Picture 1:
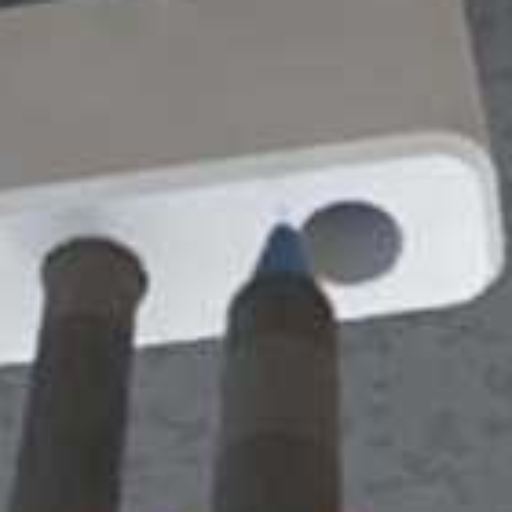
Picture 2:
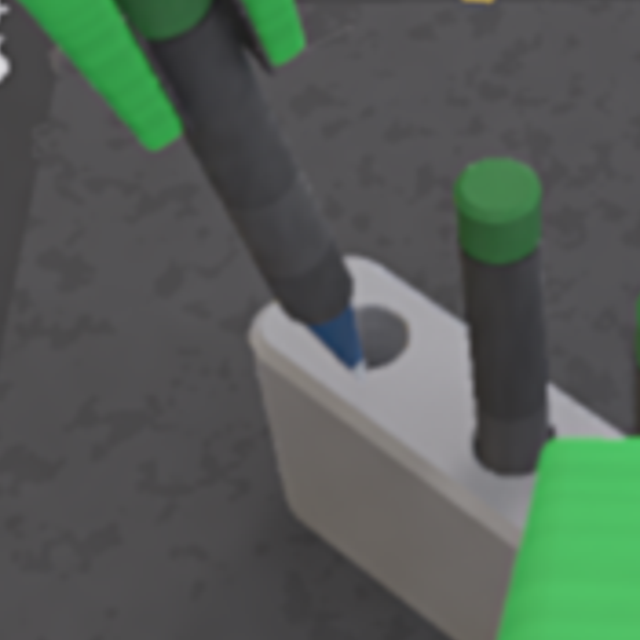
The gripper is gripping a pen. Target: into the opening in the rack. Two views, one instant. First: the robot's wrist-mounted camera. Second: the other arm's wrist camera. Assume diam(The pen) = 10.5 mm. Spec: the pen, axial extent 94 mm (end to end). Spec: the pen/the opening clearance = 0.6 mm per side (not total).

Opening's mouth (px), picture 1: (349, 245)
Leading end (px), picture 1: (283, 211)
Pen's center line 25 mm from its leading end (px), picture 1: (280, 322)
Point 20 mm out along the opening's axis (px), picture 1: (357, 365)
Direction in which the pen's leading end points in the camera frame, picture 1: [0.03, -0.44, 0.90]
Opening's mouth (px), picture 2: (368, 337)
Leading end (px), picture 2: (362, 380)
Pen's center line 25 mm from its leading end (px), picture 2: (315, 290)
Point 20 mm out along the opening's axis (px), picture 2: (354, 247)
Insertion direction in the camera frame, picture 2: [-0.02, 0.61, 0.79]
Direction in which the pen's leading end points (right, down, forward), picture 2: [0.12, 0.49, 0.86]
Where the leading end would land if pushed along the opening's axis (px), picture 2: (363, 388)
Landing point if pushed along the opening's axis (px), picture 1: (283, 200)
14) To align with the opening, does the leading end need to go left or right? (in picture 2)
Right
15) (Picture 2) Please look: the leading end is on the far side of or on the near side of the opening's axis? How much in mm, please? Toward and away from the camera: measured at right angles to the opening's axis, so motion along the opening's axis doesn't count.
9 mm to the near side
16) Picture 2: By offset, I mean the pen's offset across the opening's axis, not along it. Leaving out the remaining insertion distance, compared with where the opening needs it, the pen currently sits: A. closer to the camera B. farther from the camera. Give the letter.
A
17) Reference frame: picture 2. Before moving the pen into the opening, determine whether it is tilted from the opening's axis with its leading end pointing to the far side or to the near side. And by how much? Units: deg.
7° to the far side
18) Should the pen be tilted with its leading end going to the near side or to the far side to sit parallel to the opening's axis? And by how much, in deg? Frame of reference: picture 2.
7° to the near side
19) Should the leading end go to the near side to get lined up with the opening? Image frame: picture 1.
No
